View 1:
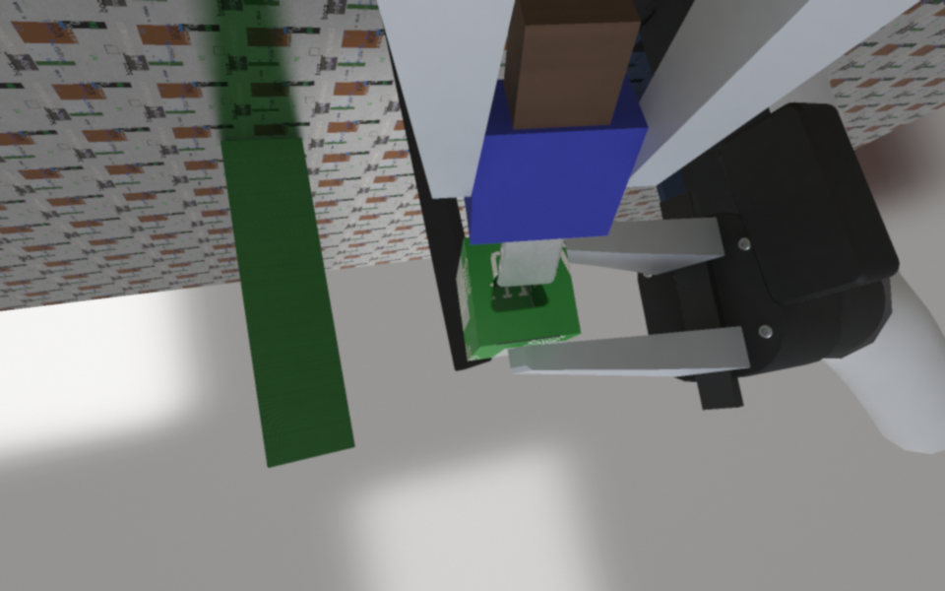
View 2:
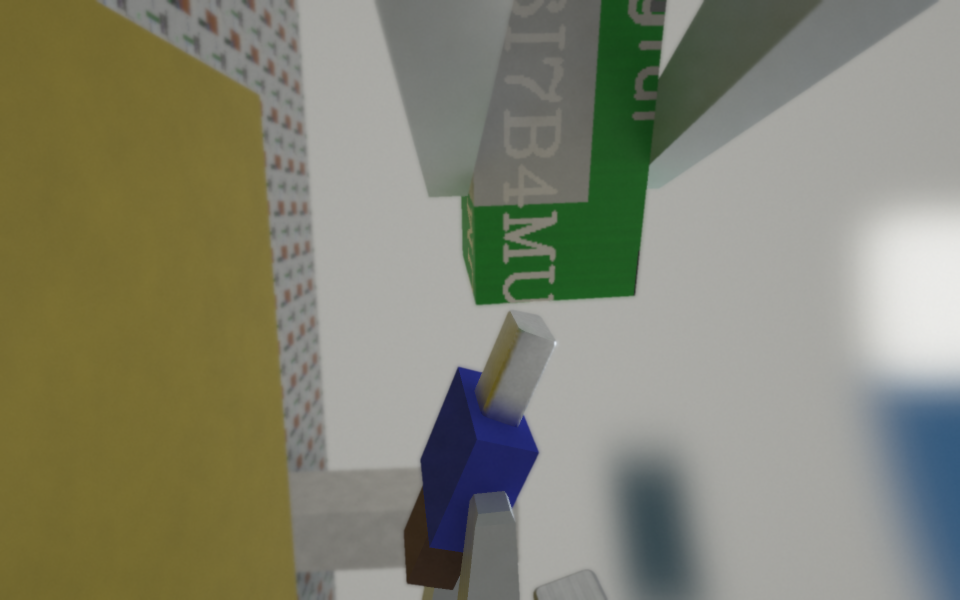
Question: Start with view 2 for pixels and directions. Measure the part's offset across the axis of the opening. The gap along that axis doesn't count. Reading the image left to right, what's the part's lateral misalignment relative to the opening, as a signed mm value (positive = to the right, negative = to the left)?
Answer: -2 mm
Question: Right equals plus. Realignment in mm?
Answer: 2 mm
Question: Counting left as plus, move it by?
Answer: -2 mm
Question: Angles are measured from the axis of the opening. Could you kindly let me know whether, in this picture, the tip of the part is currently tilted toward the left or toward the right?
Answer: The tip is tilted toward the right.
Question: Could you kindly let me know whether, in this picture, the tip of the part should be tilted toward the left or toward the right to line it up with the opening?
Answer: The tip should be tilted toward the left.
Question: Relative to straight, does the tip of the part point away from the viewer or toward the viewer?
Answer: away
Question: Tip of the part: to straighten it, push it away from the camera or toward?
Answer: Toward
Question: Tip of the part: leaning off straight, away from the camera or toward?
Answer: Away
